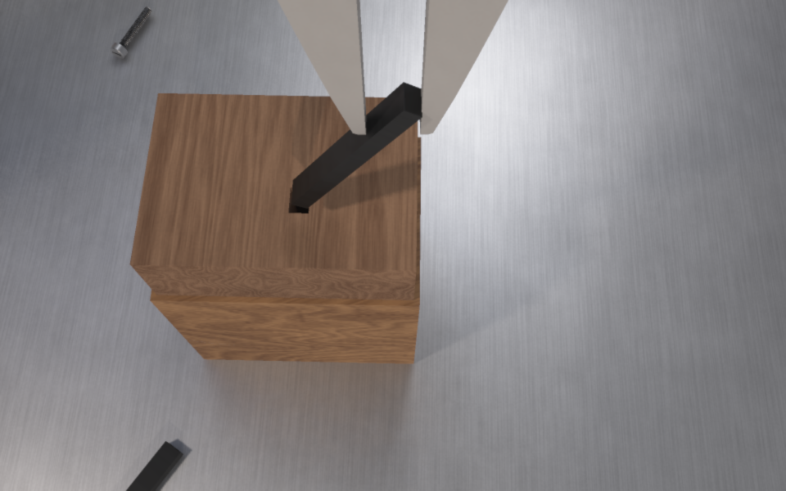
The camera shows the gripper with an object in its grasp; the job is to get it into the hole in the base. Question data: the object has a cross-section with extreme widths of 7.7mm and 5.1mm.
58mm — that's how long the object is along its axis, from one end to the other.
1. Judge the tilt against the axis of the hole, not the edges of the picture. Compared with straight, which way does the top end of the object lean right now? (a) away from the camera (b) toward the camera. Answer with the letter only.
b
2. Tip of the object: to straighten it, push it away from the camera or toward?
Toward
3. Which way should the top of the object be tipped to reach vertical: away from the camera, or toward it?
away
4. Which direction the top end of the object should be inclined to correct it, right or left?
It should be inclined to the left.
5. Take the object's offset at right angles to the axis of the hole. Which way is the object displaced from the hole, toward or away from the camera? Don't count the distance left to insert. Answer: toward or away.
toward
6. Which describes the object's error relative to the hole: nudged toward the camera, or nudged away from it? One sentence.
It's nudged toward the camera.
